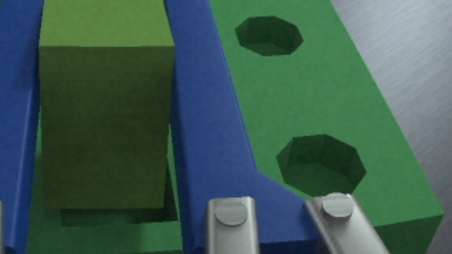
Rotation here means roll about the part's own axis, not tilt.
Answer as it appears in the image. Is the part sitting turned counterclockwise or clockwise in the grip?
Counterclockwise
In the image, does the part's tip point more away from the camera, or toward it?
Away
